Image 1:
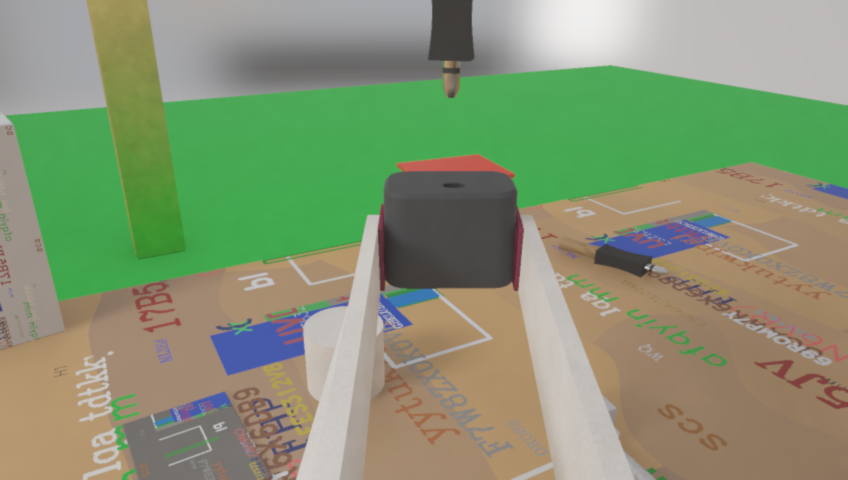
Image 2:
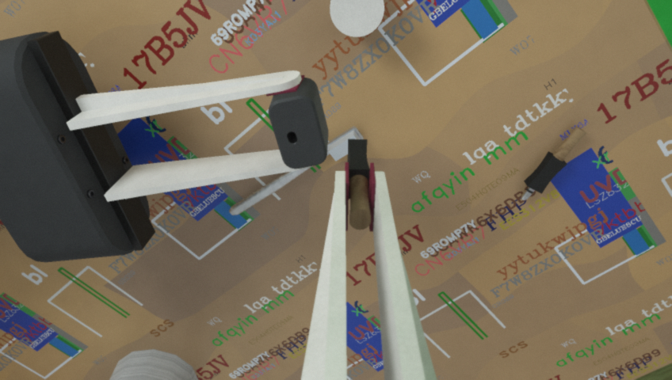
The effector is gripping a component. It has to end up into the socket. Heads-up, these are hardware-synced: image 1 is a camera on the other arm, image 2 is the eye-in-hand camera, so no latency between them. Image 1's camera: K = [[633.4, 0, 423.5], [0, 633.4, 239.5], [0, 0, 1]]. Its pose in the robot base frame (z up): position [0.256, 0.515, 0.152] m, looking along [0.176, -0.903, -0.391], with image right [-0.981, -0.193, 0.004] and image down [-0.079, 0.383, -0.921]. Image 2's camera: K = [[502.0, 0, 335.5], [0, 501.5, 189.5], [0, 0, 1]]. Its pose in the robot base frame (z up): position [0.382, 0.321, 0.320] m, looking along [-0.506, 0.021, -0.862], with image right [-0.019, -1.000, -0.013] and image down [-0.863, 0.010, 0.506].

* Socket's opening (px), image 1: (454, 185)
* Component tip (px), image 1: (450, 97)
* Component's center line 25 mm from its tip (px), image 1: (452, 13)
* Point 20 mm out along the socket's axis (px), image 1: (455, 113)
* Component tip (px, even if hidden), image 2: (356, 141)
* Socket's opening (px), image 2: (292, 137)
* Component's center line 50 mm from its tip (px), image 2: (359, 199)
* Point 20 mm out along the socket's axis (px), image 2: (288, 156)
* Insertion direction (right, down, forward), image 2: [0.01, -0.50, 0.86]
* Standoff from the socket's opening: 18.6 mm
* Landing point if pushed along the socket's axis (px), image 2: (355, 125)
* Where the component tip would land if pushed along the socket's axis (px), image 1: (450, 155)

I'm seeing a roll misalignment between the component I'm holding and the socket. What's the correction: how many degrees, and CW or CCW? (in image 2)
13° CCW

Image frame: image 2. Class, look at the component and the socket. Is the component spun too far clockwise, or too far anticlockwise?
clockwise

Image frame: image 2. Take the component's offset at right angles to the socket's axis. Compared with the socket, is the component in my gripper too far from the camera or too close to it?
It's too close to the camera.

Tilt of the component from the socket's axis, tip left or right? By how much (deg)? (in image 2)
0°

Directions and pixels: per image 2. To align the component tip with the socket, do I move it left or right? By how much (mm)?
Left, 30.2 mm

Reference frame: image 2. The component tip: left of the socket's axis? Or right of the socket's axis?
Right

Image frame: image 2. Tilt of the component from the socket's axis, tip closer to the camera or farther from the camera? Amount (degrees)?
0°
